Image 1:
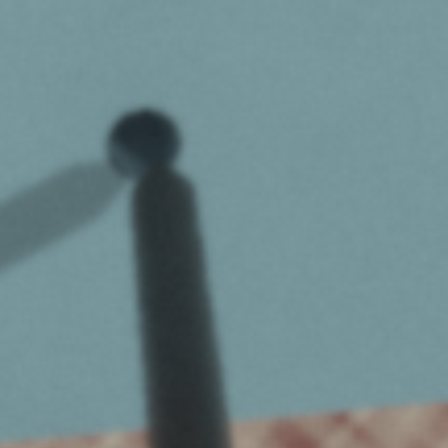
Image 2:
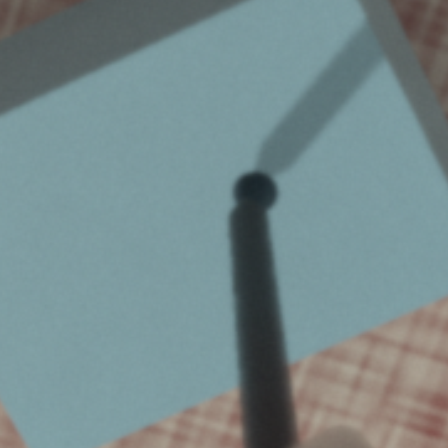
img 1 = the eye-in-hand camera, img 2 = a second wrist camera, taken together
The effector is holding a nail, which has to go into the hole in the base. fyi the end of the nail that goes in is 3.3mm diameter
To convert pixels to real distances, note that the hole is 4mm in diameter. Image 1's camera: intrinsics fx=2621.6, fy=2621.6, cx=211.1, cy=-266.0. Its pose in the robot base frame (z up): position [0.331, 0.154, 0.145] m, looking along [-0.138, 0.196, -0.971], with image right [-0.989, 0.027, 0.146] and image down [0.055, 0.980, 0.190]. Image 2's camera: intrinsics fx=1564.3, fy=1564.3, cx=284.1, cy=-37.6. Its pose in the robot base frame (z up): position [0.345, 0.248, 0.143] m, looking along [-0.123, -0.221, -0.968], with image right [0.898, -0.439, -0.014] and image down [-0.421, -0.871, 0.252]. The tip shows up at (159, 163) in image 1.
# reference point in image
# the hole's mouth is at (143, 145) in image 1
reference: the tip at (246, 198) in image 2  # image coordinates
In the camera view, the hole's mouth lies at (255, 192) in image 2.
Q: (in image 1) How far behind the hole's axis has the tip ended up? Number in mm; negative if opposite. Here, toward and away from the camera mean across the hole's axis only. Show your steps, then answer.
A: Image 1: tip at (159, 163), hole at (143, 145)
Image 2: tip at (246, 198), hole at (255, 192)
Let g be the gap along the axis, d the offset away from image 1's camera, and s the offset to the right in image 1
s ≈ 0.4 mm
In image 1 it looks 1.2 mm out along the axis: 0.36 g + 0.93 d = 1.2
In image 2 it looks 0.6 mm out along the axis: 0.39 g - 0.62 d + 0.68 s = 0.6
Solving: g = 1.8 mm, d = 0.6 mm
Final answer: 0.6
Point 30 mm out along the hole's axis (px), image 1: (233, 397)
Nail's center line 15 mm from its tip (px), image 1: (172, 283)
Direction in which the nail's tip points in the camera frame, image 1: [-0.06, -0.20, 0.98]
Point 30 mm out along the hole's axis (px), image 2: (241, 366)
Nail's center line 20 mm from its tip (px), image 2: (256, 295)
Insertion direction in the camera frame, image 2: [0.01, -0.25, 0.97]
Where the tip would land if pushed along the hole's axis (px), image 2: (247, 191)
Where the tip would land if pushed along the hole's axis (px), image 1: (155, 152)
